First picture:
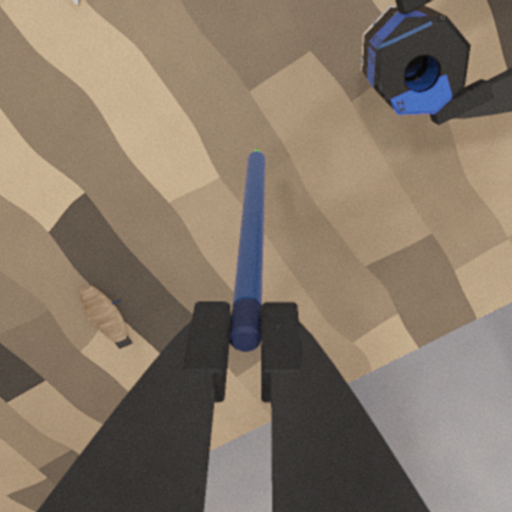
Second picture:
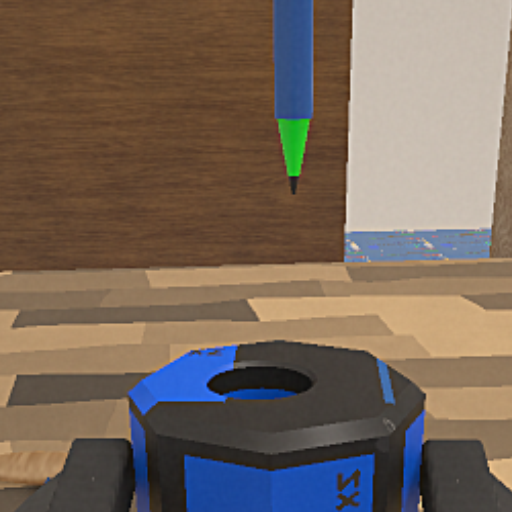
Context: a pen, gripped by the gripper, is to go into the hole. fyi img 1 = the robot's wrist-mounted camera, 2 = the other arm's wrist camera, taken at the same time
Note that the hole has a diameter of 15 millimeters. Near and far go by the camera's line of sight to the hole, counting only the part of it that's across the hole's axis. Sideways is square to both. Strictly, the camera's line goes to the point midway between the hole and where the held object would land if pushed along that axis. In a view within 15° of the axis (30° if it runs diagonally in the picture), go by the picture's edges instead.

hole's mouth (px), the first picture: x=422, y=74
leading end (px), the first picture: x=257, y=148
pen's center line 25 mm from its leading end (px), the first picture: x=256, y=168
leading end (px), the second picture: x=293, y=193
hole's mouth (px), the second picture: x=259, y=379
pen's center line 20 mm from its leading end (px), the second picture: x=293, y=89
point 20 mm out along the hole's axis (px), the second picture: x=257, y=237
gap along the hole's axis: 13.0 mm
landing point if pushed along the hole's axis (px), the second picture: x=293, y=257
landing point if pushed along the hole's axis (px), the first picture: x=257, y=139
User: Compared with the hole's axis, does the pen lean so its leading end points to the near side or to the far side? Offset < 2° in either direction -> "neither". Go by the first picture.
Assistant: neither
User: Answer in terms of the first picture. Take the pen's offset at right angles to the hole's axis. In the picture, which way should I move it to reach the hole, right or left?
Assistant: right
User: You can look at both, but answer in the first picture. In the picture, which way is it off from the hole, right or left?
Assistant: left
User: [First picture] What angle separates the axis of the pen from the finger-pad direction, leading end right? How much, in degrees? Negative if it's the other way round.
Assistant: 0
